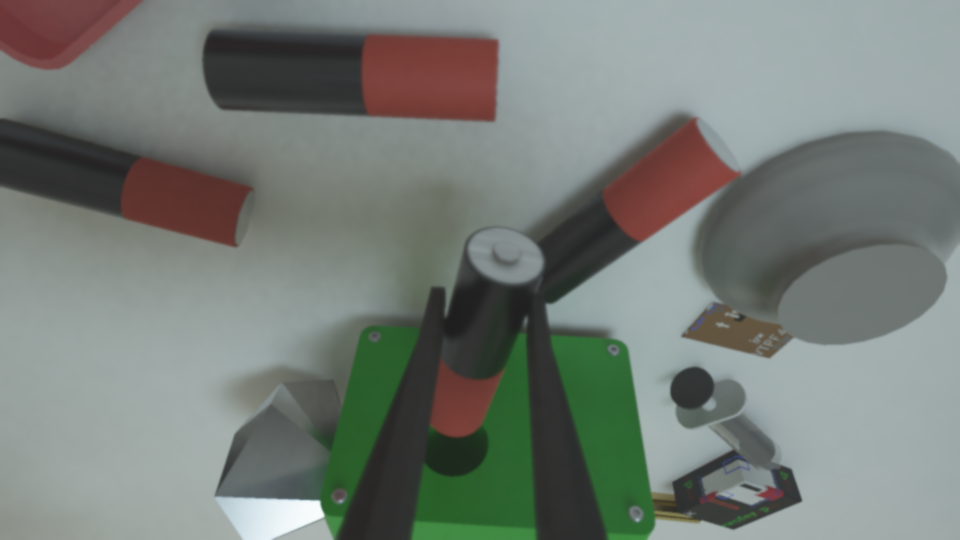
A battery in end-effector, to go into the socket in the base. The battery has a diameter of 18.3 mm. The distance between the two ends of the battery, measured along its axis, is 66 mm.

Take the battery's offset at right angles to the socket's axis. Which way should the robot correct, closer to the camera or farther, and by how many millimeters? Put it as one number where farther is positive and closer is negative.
-5.0 mm
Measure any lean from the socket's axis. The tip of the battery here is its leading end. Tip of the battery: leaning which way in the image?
Left
